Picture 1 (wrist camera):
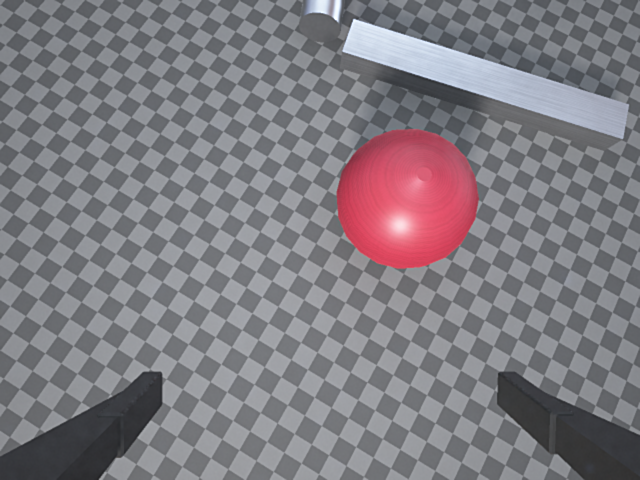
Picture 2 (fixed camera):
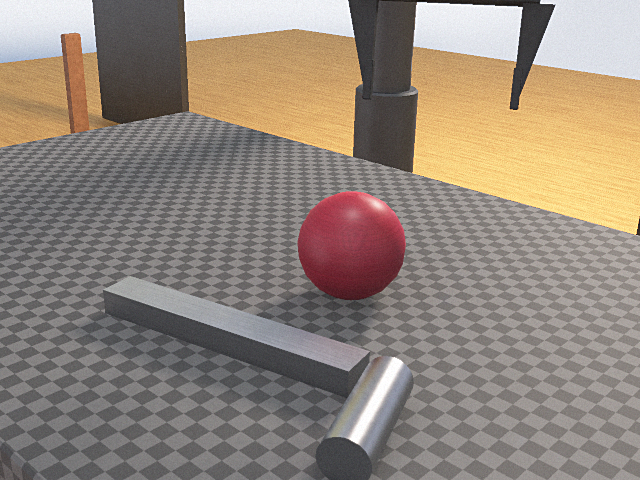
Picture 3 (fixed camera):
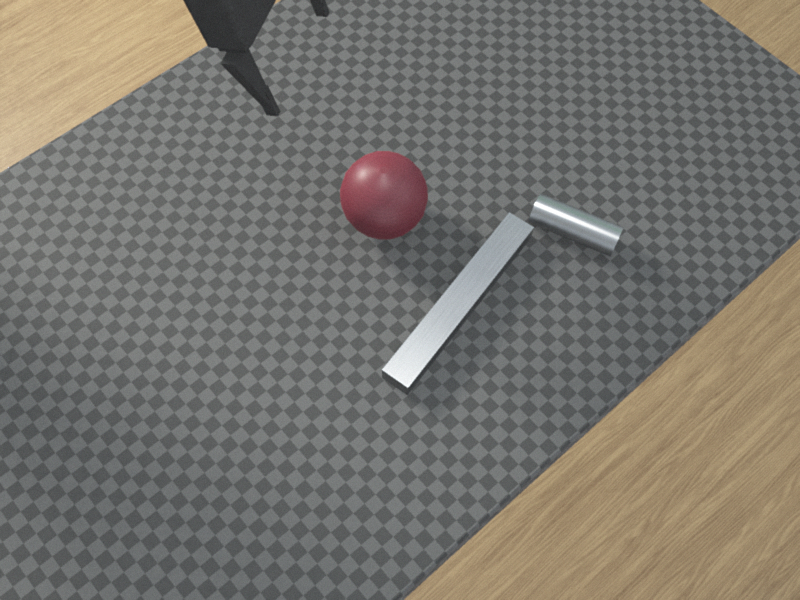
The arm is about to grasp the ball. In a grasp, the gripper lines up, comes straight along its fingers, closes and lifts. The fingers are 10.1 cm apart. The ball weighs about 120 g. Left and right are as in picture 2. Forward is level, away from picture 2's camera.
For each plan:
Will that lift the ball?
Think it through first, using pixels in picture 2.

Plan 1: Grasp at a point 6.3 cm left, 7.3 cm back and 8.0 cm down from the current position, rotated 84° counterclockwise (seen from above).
Open fingertips: (329, 271) and (373, 218)
Their height above the table: 3.8 cm
Way in: clear.
The fingers overlap it by 3.5 cm from their tips.
Width at the pads: 7.3 cm
Once gripped, the pads press on it about 10° from head-on.
Weight: about 120 g
Center of mass: (351, 245)
The pads can hold that.
Answer: Yes
